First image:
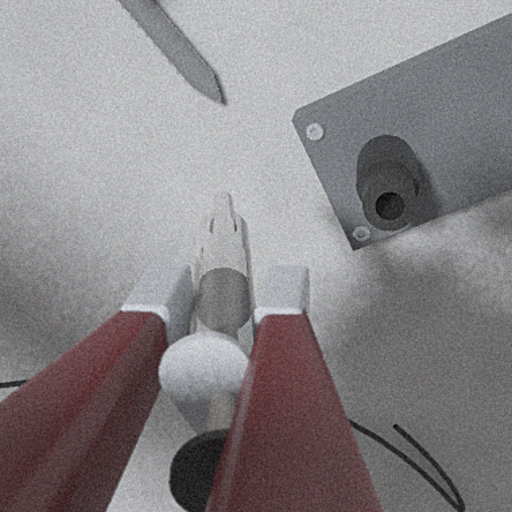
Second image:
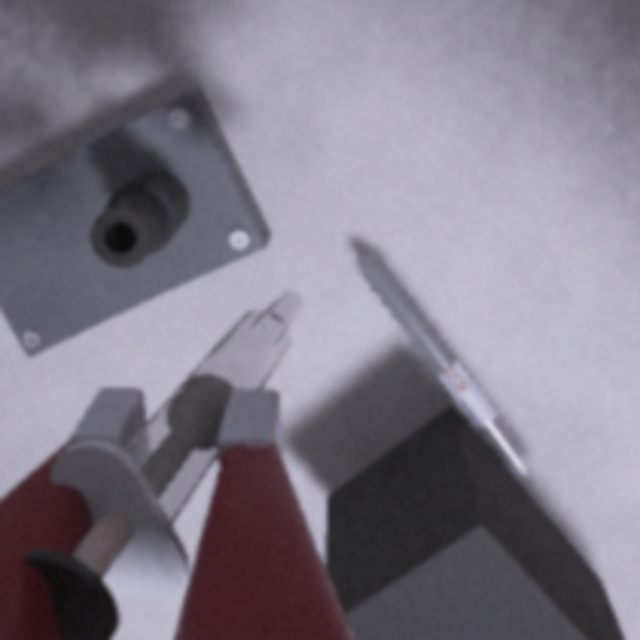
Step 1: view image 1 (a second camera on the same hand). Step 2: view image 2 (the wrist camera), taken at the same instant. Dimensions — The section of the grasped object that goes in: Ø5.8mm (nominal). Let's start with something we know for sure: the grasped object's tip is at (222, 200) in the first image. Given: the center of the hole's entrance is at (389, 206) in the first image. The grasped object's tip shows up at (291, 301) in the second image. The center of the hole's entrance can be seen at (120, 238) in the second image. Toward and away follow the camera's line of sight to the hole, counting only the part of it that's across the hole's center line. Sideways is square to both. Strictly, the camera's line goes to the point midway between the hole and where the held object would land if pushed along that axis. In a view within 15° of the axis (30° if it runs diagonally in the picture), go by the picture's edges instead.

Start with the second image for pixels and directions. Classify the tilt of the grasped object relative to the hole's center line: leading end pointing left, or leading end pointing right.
Right
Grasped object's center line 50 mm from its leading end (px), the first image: (223, 298)
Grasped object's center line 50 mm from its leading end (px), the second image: (205, 410)
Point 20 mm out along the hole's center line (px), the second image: (94, 262)
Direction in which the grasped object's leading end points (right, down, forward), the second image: [0.20, -0.48, 0.85]
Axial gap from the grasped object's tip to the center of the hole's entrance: 21.0 mm
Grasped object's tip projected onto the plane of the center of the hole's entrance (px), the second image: (297, 271)
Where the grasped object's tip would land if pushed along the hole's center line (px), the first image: (237, 173)
